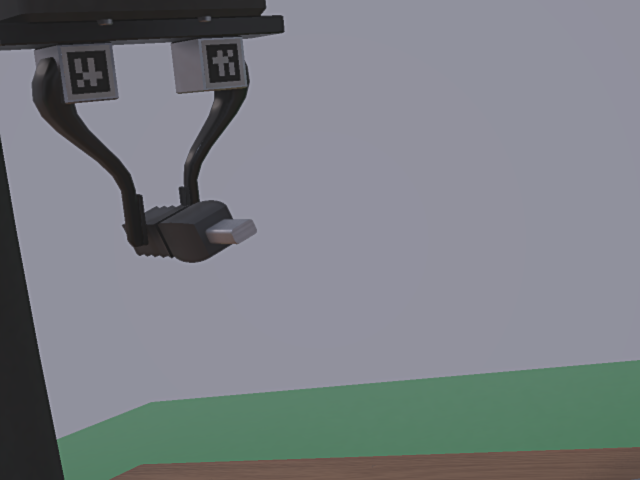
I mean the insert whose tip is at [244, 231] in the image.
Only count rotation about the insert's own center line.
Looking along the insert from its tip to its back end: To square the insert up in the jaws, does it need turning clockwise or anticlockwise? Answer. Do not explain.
clockwise
